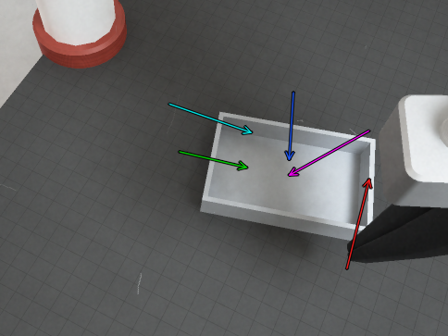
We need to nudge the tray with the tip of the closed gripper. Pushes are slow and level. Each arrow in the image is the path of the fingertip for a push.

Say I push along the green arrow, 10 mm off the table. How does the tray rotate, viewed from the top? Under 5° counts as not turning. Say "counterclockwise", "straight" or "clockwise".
straight

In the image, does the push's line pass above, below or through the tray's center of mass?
Through it

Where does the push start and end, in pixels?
From [179, 151] to [246, 167]
